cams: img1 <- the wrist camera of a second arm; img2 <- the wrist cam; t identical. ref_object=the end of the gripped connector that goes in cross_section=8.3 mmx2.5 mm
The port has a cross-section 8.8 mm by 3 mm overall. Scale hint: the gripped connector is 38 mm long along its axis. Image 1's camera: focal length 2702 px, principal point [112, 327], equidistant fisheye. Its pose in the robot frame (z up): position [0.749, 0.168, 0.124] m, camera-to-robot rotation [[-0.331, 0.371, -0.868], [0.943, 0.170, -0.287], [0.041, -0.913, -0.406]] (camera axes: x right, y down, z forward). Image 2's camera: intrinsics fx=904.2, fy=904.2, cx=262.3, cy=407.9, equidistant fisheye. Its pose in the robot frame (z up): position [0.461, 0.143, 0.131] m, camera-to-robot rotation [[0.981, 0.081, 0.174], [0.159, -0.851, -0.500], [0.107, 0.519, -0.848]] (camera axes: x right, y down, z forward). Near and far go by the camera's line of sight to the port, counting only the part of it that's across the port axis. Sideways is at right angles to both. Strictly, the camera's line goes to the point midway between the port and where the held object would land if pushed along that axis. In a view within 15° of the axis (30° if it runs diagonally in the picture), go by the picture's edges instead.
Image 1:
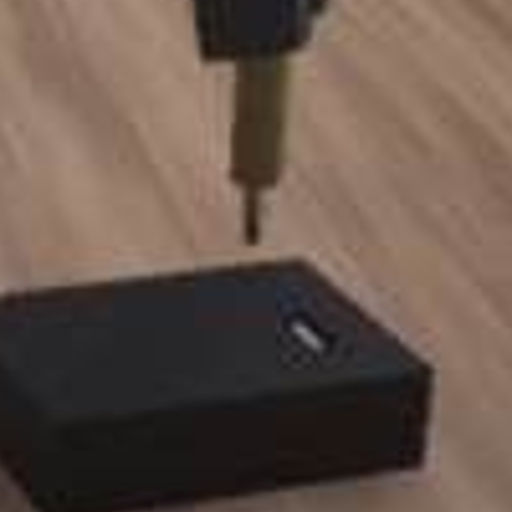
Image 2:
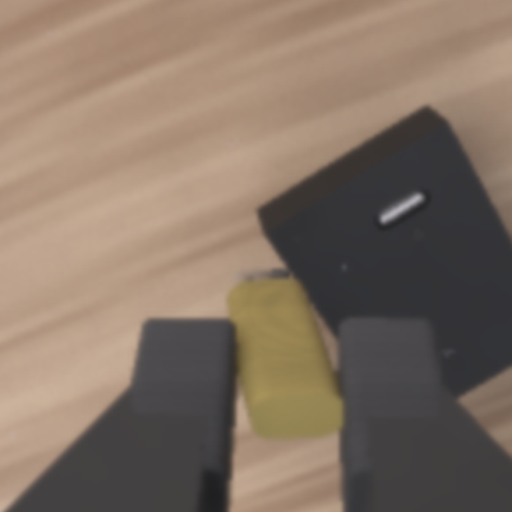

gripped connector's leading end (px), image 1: [253, 233]
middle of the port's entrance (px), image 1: [311, 331]
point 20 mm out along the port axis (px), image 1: [325, 150]
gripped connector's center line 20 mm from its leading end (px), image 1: [264, 61]
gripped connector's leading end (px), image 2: [260, 277]
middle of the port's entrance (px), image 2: [402, 210]
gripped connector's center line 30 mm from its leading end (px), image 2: [288, 381]
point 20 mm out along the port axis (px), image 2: [442, 262]
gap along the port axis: 2.0 mm
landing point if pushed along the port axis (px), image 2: [259, 271]
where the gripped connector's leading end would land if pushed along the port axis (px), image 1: [252, 249]
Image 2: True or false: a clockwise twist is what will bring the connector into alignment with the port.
False
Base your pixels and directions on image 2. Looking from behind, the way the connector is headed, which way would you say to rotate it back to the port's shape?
Counterclockwise.
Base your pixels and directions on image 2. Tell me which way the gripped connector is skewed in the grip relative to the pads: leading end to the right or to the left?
left
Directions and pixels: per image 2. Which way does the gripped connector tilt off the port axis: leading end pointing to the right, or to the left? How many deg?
0 degrees
